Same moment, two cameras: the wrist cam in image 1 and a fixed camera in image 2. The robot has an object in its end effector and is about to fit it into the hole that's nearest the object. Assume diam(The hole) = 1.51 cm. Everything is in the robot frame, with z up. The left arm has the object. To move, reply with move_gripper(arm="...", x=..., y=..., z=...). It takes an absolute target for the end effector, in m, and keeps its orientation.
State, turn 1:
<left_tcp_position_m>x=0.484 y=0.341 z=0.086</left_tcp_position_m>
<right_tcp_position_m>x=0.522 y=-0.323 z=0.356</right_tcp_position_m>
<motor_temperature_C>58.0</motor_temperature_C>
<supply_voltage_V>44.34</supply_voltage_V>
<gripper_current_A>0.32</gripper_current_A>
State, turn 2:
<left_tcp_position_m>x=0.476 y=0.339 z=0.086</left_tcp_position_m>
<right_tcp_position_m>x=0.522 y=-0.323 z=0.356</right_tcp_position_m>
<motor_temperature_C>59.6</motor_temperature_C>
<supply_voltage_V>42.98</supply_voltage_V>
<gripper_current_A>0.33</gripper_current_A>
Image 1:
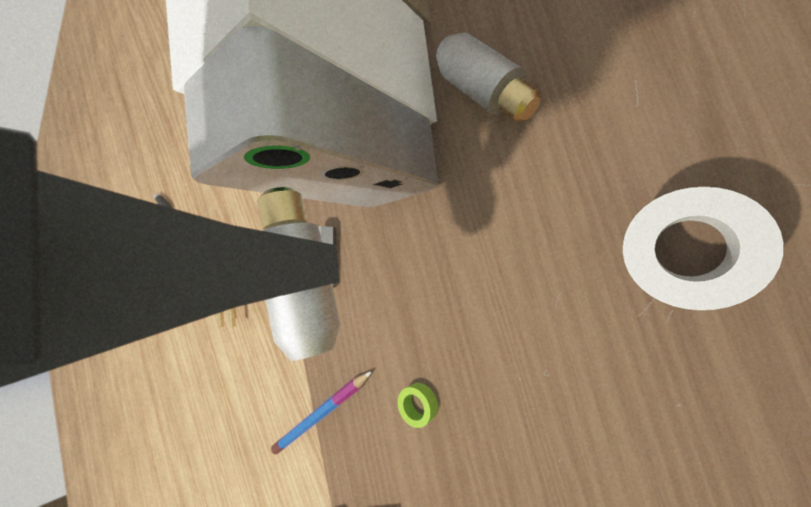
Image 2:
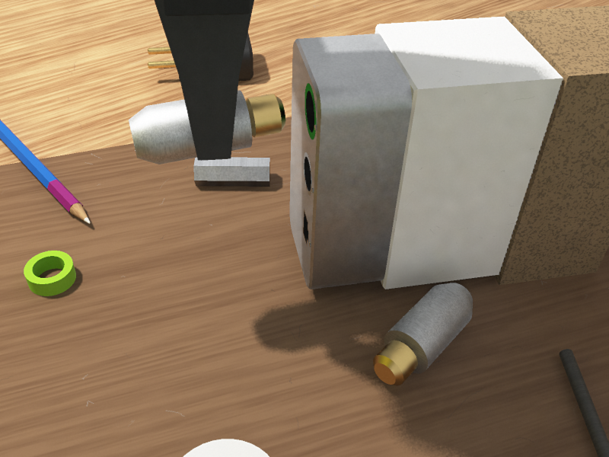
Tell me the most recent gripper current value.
0.33 A
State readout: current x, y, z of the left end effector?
x=0.476 y=0.339 z=0.086
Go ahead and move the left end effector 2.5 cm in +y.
move_gripper(arm="left", x=0.476, y=0.364, z=0.086)
